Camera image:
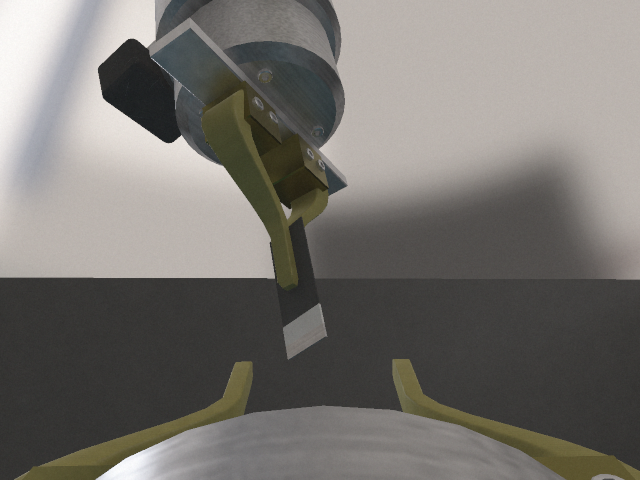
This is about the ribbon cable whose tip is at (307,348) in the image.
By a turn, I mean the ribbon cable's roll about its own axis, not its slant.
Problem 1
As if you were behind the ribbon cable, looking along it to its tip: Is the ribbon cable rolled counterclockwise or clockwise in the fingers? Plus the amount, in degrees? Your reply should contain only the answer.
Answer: 16° clockwise
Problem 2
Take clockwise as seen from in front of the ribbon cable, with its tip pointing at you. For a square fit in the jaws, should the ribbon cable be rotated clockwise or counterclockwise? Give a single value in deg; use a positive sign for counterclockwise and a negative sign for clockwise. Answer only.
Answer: -16
